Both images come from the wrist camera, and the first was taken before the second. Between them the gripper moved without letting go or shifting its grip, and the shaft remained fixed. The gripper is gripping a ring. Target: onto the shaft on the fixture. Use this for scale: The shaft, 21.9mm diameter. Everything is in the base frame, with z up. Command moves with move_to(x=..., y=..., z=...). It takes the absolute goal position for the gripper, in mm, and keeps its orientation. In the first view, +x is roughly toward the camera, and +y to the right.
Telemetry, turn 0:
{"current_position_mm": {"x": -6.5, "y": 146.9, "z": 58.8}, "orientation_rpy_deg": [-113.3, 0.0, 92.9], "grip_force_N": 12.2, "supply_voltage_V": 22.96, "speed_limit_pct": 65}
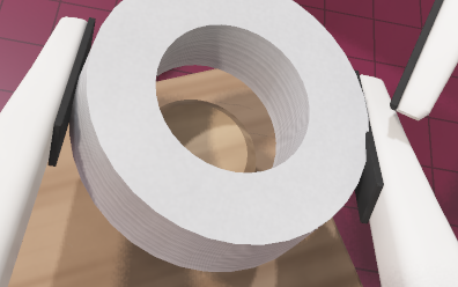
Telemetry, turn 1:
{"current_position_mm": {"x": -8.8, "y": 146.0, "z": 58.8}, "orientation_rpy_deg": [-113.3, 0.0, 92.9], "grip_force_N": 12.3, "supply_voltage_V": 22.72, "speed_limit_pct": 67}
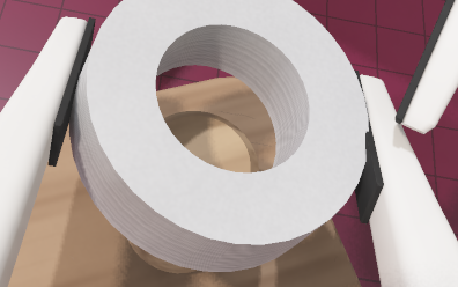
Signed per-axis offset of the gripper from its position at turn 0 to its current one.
{"x": -2.3, "y": -0.9, "z": 0.0}

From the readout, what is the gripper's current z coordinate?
58.8 mm
